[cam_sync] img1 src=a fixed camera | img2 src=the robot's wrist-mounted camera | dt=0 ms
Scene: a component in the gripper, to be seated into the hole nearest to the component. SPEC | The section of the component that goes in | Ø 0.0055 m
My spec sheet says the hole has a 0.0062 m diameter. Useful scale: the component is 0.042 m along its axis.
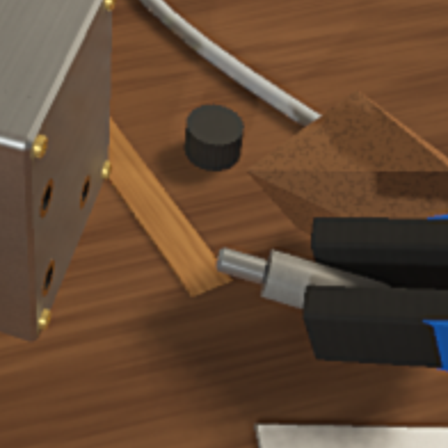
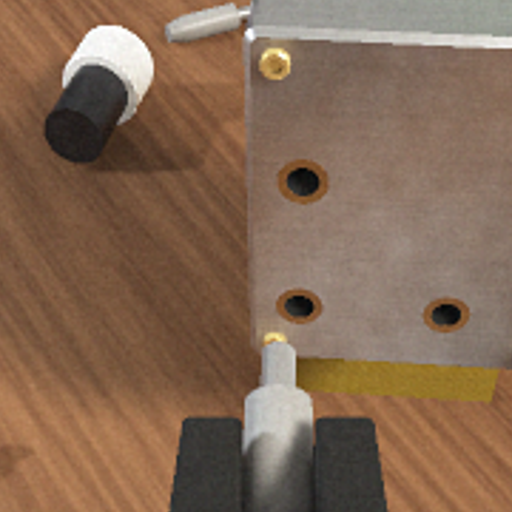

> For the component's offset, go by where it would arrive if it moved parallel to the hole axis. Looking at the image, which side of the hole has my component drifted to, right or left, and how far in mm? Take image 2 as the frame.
Left, 1.0 mm
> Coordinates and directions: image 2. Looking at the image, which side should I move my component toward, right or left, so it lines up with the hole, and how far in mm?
Right, 1.0 mm
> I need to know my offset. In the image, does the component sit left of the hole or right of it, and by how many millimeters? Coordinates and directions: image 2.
Left of it, 1.0 mm
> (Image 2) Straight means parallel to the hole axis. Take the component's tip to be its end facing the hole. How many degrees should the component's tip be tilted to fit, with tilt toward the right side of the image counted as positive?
5°
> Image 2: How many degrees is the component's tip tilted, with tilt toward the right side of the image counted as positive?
-5°
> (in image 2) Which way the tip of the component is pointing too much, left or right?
It points too much to the left.
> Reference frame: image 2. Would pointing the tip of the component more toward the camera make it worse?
Yes
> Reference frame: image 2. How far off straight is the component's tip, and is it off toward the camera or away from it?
7°, toward the camera
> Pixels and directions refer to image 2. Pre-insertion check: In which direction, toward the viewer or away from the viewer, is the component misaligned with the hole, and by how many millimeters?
Away from the viewer, 2.7 mm
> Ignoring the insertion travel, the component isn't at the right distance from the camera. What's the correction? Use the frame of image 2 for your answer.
Bring it closer to the camera.
